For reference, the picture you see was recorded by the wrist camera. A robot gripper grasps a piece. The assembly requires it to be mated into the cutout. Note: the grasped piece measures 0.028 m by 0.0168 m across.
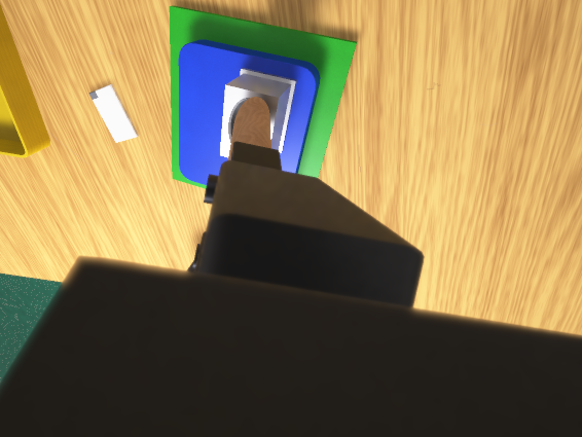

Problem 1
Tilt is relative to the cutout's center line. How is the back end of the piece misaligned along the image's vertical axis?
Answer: Tilted down

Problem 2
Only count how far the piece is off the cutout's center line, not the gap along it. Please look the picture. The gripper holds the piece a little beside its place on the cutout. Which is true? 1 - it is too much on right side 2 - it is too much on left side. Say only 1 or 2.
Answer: 1

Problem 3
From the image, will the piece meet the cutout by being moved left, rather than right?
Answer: Yes

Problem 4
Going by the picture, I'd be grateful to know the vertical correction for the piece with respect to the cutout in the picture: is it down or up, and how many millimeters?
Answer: Down, 4.3 mm

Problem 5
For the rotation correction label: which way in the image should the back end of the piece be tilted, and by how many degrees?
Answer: Left, 17°

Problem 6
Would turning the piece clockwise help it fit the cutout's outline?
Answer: No.

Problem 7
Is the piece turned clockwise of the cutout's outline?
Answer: Yes.

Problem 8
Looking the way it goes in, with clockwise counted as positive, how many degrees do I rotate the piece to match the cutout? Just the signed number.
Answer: -5
